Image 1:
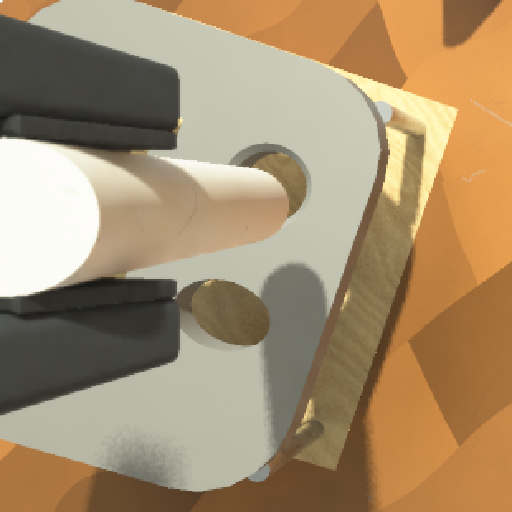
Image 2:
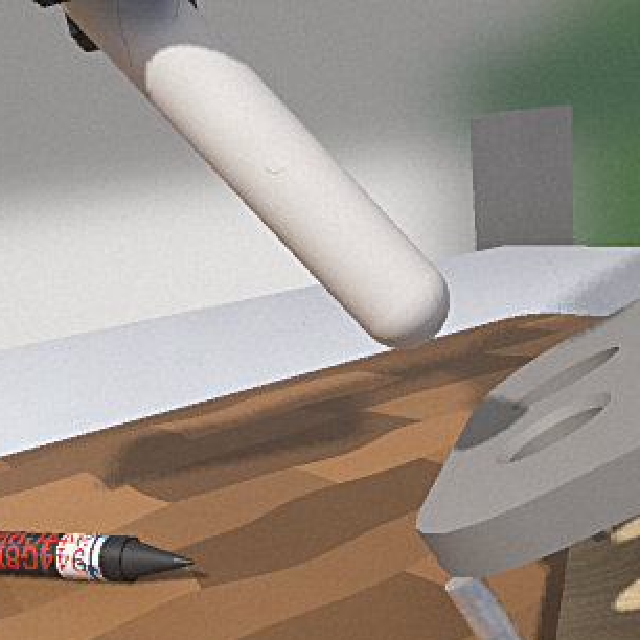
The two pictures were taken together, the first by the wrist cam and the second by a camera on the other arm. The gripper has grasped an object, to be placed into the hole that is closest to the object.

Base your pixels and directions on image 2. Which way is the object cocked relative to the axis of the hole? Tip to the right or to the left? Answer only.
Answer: Right
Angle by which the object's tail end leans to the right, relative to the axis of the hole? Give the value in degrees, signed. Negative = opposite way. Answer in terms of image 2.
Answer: -11
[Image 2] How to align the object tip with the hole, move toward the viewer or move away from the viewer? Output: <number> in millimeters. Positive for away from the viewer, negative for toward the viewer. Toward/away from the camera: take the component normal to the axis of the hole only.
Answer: -3.6
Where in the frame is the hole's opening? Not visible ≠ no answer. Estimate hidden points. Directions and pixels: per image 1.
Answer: [266, 186]
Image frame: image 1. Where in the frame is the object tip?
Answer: [256, 205]
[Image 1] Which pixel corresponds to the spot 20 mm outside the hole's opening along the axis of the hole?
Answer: [217, 182]
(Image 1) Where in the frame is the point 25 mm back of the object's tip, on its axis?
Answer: [214, 207]
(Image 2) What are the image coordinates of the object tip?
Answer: [434, 336]
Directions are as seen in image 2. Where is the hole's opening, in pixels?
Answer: [551, 428]
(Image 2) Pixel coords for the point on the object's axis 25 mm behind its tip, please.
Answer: [313, 206]
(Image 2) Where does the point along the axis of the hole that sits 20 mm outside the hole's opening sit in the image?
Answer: [475, 306]
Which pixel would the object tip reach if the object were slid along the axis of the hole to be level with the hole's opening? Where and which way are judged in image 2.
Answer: [505, 449]
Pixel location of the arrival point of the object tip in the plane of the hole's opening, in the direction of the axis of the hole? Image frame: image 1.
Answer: [299, 206]
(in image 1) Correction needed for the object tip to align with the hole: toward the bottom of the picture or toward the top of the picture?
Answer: Up
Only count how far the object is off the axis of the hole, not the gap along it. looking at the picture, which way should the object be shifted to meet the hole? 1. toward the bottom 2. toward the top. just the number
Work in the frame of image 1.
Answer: 2
